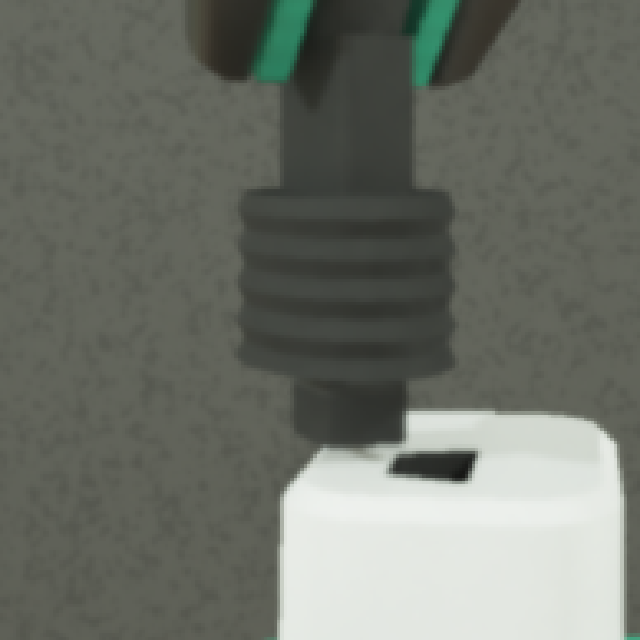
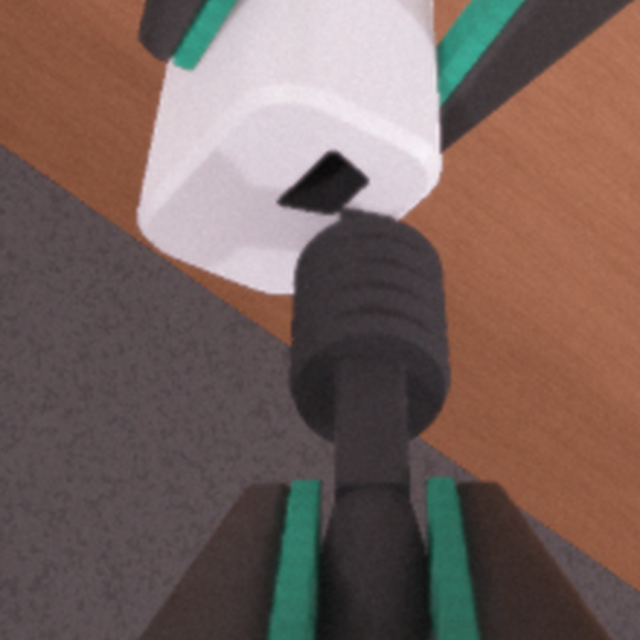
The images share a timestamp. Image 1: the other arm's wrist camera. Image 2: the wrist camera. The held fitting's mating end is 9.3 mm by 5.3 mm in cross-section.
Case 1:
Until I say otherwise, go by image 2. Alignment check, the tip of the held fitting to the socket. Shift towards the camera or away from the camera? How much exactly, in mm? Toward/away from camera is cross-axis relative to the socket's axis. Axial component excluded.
Towards, 5.6 mm
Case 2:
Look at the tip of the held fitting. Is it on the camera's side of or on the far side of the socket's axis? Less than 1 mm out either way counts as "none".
Far side
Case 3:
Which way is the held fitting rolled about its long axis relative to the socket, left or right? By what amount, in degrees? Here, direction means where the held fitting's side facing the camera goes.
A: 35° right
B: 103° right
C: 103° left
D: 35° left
D
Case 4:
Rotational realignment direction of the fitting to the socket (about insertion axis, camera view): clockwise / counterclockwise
clockwise
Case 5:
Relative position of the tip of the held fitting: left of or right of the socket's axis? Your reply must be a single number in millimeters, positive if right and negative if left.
3.9
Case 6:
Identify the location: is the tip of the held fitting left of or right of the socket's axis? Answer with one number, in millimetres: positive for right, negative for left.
3.9
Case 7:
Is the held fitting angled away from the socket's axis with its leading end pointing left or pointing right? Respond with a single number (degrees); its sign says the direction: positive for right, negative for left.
-1
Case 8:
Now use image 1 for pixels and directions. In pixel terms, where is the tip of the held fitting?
(344, 435)
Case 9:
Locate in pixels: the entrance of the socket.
(432, 464)
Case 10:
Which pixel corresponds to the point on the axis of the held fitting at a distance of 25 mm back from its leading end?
(345, 64)
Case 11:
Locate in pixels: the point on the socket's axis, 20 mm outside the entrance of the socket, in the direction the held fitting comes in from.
(437, 157)
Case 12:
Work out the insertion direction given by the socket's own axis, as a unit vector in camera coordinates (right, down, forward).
[-0.01, 1.00, -0.06]
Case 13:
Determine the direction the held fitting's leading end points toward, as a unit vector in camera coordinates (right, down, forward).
[0.00, 1.00, -0.04]
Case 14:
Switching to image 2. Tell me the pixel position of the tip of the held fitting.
(367, 236)
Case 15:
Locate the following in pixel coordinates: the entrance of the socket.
(327, 187)
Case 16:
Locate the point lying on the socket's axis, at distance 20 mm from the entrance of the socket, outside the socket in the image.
(317, 387)
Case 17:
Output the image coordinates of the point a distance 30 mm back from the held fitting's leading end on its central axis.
(373, 562)
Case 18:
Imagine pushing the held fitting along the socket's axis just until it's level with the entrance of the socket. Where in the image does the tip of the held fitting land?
(367, 226)
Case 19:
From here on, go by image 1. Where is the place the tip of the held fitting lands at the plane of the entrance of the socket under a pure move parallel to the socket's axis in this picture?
(343, 453)
